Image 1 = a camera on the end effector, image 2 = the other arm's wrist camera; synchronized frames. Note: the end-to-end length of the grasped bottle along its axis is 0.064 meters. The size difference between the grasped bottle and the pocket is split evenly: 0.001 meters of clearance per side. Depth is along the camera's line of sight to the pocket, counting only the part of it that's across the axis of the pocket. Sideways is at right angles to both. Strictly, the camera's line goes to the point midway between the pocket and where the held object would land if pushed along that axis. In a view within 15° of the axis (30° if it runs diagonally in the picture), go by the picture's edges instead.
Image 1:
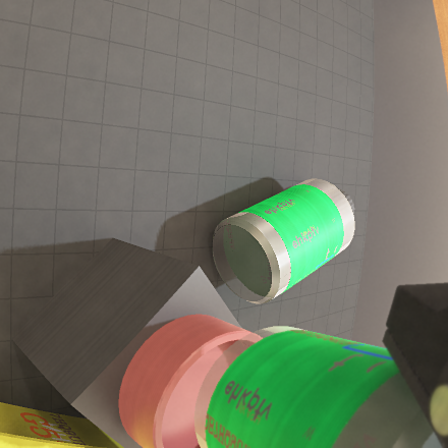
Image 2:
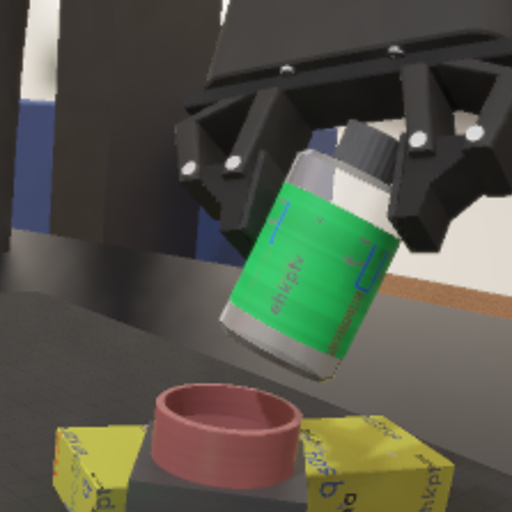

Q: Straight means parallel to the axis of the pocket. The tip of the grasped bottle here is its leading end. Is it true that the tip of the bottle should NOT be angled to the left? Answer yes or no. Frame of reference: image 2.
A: yes
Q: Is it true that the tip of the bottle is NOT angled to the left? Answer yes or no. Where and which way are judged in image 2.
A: no
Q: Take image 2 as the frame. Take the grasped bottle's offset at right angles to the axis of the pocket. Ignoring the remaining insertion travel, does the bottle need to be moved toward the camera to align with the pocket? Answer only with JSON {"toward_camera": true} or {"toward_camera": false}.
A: {"toward_camera": false}
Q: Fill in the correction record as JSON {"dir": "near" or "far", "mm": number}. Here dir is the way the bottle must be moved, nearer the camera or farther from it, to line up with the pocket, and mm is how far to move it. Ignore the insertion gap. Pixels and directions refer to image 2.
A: {"dir": "far", "mm": 4}
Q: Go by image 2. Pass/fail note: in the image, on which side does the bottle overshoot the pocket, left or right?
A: Right
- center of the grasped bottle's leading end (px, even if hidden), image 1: (267, 403)
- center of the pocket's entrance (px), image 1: (222, 407)
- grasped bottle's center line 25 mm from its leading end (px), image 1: (338, 441)
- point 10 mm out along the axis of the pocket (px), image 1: (250, 424)
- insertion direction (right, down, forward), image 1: [-0.58, -0.05, 0.82]
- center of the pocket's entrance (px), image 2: (229, 406)
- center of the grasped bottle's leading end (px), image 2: (273, 354)
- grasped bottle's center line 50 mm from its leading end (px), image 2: (356, 183)
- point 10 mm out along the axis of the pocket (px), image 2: (234, 371)
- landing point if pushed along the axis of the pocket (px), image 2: (265, 415)
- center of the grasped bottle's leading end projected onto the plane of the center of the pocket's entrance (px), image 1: (214, 375)
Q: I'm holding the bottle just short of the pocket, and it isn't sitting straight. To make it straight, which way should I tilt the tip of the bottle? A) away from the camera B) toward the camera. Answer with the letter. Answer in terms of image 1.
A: B
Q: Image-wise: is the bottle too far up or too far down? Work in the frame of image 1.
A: Too far up
